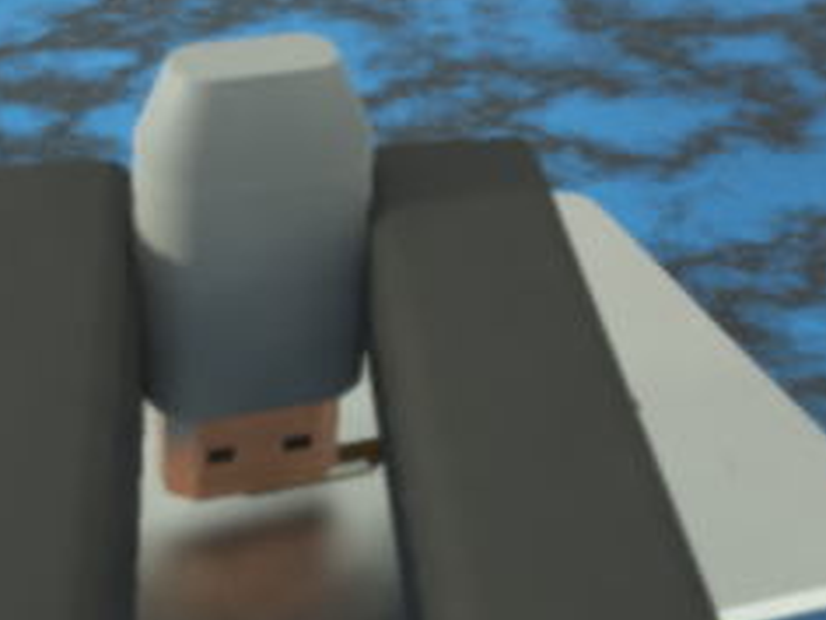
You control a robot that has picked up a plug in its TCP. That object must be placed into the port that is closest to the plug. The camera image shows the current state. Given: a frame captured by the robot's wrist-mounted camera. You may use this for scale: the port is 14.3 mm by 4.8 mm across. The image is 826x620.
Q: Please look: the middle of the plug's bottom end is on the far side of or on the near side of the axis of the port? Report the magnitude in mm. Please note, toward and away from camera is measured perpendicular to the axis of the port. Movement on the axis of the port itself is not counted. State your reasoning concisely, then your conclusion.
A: Tip at [250, 476], port at [302, 469]
Gap along the axis ≈ 2.4 mm
Pushed straight in, it lands at [252, 501]
Its miss has a component of 29.9 px to the near side
Scale that way ≈ 7.48 px/mm
Offset = 29.9 / 7.48 = 4.0 mm
Answer: Near side, 4.0 mm
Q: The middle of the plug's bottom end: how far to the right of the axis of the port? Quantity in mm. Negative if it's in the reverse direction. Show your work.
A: Tip at [250, 476], port at [302, 469]
Gap along the axis ≈ 2.4 mm
Pushed straight in, it lands at [252, 501]
Its miss has a component of 52.2 px left
Scale that way ≈ 12.49 px/mm
Offset = 52.2 / 12.49 = 4.2 mm
Answer: -4.2
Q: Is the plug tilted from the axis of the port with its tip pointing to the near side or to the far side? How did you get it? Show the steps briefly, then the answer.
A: Tip at [250, 476]
30 mm back along its center line: [252, 136]
If it were straight, that would be at [230, 130]
The difference has a component of 6.0 px to the near side
At about 5.92 px/mm, that's 6.0 / 5.92 = 1.0 mm
Its tail end leans asin(1.0 / 30) = 2° that way, so its tip points to the far side
Answer: Far side
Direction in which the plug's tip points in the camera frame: [0.00, 0.89, 0.45]
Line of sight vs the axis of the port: 55°
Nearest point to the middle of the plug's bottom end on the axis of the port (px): [301, 444]
